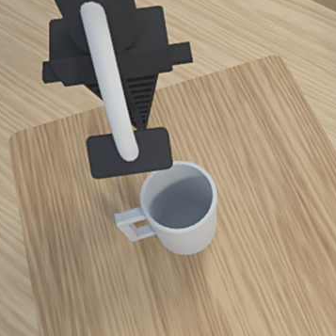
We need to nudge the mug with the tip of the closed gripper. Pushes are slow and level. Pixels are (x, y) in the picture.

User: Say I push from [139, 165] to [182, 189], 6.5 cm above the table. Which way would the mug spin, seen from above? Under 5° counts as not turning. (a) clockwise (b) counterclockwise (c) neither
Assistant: a
